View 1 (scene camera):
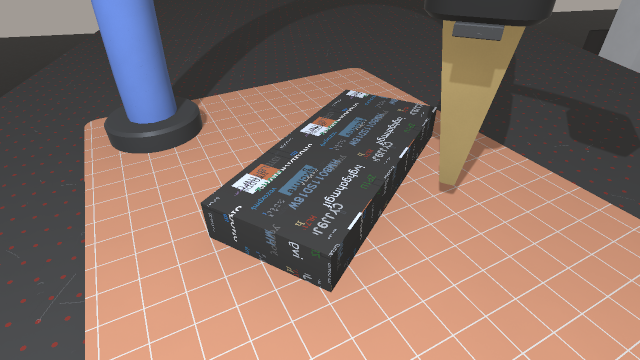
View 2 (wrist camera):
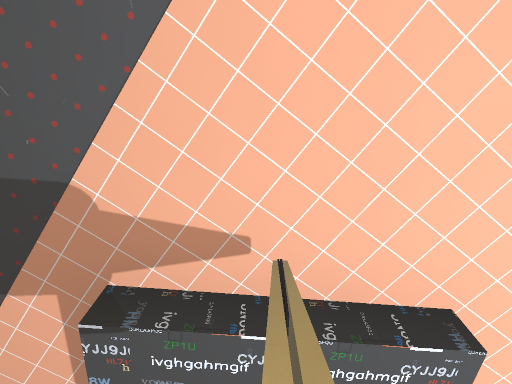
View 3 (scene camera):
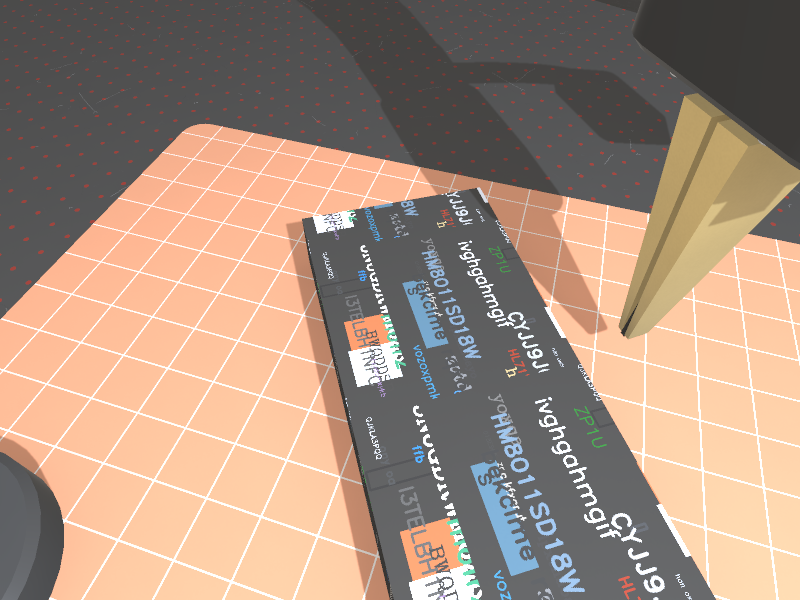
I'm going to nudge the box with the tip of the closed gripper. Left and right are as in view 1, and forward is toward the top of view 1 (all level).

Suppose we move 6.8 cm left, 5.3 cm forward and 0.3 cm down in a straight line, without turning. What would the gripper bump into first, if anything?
The box
